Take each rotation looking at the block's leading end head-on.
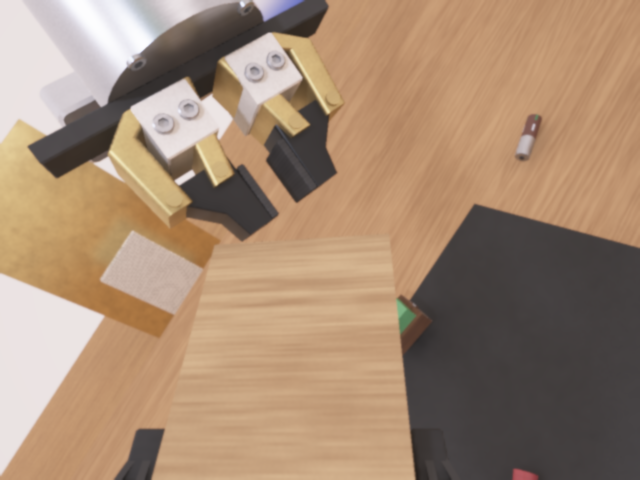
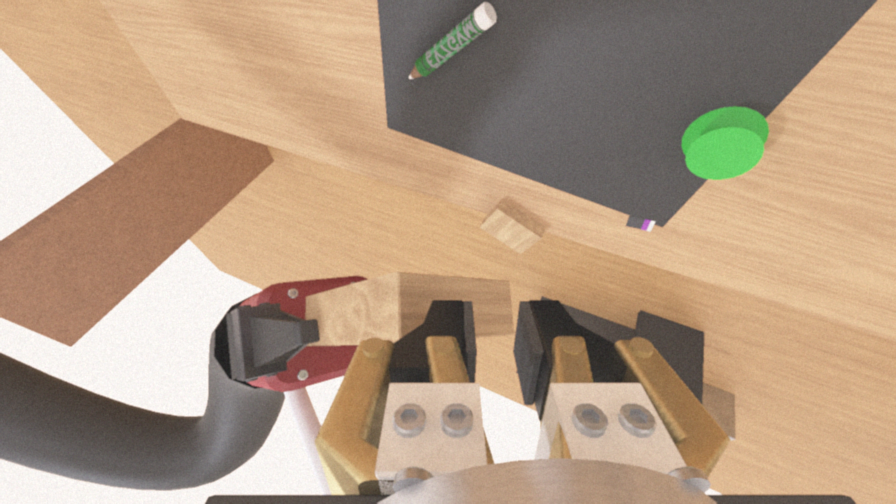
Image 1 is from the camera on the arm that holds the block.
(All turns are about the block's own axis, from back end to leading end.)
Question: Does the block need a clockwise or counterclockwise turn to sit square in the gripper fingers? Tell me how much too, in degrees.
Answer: 8° counterclockwise
